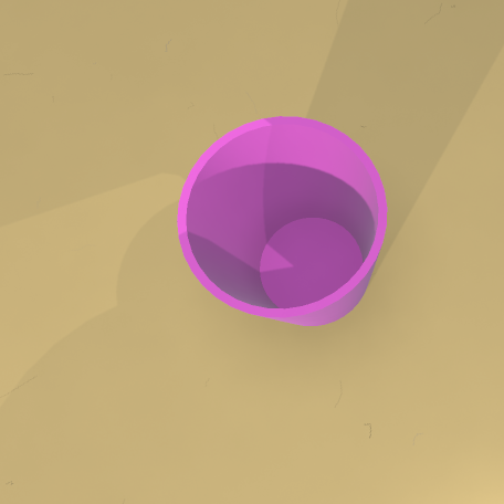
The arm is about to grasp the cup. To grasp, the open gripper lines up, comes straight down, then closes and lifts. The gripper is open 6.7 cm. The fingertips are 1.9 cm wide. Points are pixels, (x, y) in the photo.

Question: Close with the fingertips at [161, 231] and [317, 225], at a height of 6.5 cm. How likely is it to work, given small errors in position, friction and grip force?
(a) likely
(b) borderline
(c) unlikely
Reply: a
